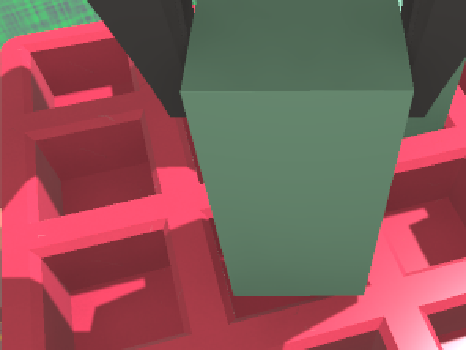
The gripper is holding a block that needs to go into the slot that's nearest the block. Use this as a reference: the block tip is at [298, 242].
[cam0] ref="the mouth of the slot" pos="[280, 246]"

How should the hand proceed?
Turn the block 17° counterclockwise, as seen from its upper end. Shift the block 5 mm left and 1 mm farther from the camera. Then slide it straight in.

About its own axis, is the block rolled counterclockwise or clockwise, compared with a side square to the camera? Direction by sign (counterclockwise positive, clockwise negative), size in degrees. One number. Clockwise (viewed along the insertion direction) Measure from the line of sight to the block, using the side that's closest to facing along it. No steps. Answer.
0
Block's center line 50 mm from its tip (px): [297, 62]
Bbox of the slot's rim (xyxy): [207, 186, 360, 315]
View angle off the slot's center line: 35°
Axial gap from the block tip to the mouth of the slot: 2 mm
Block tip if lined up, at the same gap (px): [280, 241]
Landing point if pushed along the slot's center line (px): [298, 247]
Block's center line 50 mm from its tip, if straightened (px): [297, 62]
